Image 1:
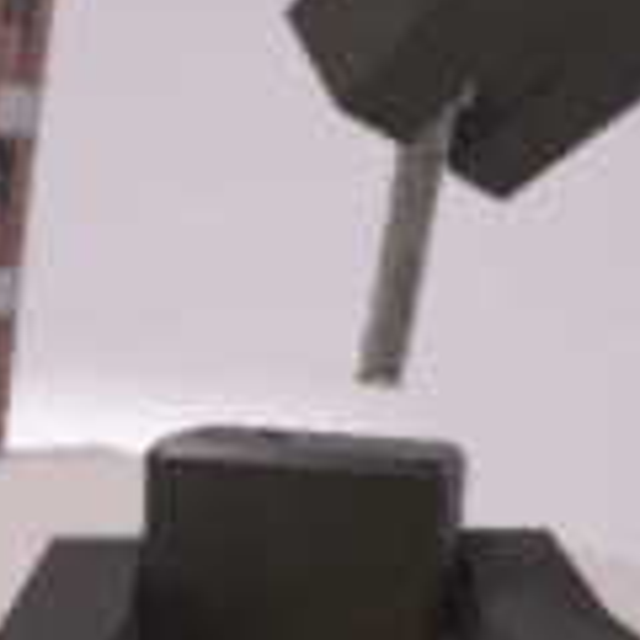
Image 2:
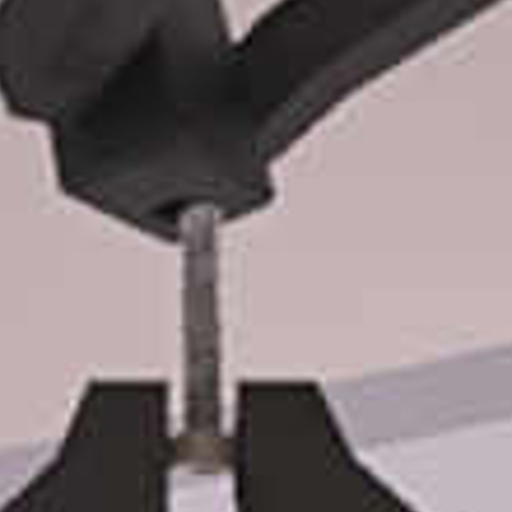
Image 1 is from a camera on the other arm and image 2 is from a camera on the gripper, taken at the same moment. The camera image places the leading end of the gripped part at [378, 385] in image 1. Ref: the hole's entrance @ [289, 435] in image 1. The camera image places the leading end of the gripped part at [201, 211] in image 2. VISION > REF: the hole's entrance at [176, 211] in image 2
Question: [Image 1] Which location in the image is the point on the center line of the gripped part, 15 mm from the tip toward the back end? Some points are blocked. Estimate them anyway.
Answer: [407, 230]
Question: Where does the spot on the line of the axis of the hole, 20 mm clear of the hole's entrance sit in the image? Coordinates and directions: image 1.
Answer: [299, 239]
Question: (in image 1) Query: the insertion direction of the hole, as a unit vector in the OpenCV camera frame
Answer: [-0.05, 0.99, 0.15]
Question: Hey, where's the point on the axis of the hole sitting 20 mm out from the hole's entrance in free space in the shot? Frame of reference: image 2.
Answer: [207, 346]
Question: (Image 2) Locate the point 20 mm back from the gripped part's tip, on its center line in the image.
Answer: [202, 365]
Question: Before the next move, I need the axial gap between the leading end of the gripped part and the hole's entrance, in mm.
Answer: 6.3
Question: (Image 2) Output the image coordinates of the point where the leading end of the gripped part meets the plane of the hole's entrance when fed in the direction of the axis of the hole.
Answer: [190, 167]
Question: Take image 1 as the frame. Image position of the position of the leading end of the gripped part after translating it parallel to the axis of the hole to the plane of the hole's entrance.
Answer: [374, 452]
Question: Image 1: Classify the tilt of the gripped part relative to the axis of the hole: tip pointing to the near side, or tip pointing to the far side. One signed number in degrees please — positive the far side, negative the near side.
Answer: -9
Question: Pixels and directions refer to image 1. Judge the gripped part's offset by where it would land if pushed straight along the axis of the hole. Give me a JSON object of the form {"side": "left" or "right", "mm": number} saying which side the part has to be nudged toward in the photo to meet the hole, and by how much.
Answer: {"side": "left", "mm": 8.4}
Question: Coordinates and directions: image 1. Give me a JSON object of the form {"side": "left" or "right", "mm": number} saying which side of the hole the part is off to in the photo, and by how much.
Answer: {"side": "right", "mm": 8.4}
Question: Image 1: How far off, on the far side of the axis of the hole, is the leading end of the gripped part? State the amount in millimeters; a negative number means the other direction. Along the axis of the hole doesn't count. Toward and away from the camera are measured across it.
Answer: -9.8
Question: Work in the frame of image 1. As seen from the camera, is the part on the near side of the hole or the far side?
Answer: near
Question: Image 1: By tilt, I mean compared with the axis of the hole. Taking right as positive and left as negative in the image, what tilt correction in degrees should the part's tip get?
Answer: 8°
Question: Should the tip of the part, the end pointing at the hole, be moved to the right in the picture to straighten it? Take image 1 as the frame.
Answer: Yes
